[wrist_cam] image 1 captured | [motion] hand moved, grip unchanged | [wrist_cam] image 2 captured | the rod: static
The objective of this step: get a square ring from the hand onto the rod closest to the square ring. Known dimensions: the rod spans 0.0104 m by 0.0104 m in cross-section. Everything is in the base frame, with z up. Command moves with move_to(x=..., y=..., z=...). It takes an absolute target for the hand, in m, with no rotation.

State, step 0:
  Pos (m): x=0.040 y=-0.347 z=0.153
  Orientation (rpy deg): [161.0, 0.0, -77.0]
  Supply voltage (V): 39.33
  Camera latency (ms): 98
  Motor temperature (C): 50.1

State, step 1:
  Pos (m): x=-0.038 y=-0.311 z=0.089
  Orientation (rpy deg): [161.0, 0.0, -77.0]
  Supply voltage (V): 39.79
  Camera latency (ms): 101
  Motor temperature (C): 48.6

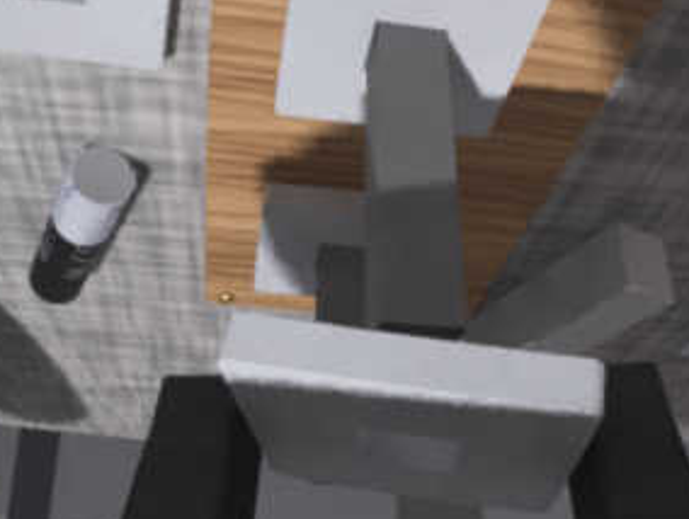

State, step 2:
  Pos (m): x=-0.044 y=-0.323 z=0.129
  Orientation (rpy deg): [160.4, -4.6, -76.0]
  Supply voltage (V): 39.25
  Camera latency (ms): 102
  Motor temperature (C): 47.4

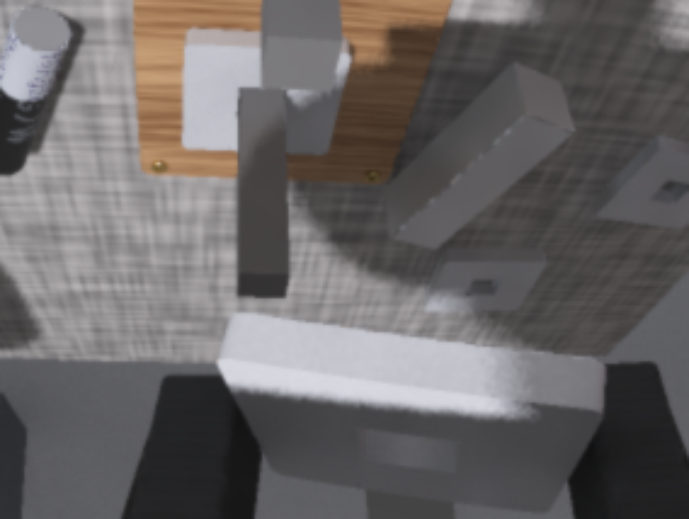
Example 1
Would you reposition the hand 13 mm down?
move_to(x=-0.044, y=-0.323, z=0.116)
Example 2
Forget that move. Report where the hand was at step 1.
x=-0.038 y=-0.311 z=0.089
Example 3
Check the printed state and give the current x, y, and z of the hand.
x=-0.044 y=-0.323 z=0.129
